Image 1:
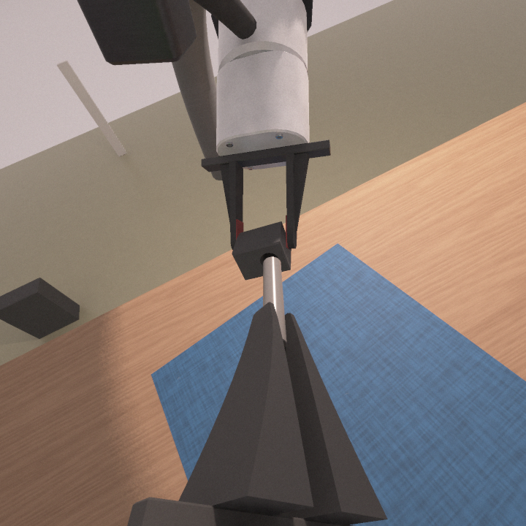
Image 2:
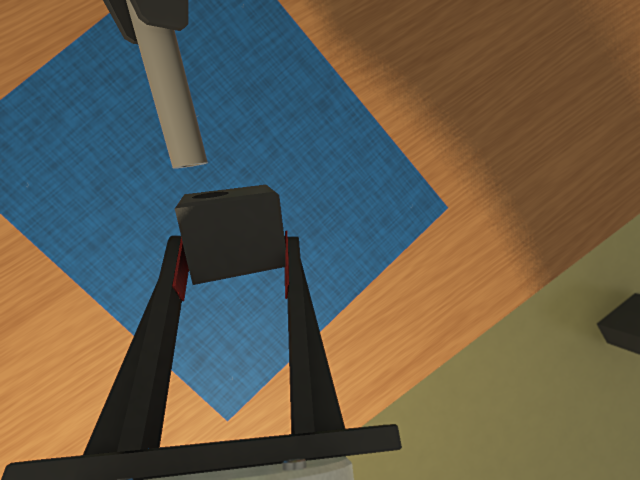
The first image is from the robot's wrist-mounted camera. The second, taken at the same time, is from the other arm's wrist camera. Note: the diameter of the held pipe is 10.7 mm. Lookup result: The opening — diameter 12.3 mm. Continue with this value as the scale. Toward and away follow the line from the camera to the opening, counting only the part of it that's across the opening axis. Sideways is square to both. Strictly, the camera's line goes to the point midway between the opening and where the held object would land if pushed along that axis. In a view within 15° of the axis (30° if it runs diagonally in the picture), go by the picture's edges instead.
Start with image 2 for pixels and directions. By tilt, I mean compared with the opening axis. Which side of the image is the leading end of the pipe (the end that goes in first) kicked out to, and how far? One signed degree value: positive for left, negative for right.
-3.1°
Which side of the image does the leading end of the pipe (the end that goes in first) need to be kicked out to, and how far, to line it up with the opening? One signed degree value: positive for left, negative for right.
3.1°
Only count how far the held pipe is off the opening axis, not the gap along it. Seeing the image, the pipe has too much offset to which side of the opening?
The left
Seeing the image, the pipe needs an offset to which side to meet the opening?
The right
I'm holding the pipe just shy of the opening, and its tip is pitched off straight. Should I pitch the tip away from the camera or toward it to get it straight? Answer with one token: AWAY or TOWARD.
AWAY
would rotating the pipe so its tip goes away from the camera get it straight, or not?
yes
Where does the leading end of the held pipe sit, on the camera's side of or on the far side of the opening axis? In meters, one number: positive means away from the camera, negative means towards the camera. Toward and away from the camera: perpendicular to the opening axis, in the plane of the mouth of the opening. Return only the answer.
-0.0043
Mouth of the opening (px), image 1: [269, 260]
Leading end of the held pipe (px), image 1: [272, 263]
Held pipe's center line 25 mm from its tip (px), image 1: [273, 294]
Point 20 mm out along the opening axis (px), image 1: [266, 280]
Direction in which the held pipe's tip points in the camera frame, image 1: [0.00, -0.65, 0.76]
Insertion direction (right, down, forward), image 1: [0.10, -0.59, 0.80]
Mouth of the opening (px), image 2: [210, 195]
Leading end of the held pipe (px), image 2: [190, 165]
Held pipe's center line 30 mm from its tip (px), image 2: [163, 62]
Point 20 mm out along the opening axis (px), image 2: [199, 134]
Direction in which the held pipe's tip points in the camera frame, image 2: [0.17, 0.96, 0.23]
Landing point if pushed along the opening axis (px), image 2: [197, 198]
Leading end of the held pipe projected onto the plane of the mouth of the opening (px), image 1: [273, 253]
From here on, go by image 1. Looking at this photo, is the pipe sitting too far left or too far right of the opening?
It's sitting too far right.
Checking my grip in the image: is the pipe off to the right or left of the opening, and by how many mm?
Right, 1.7 mm
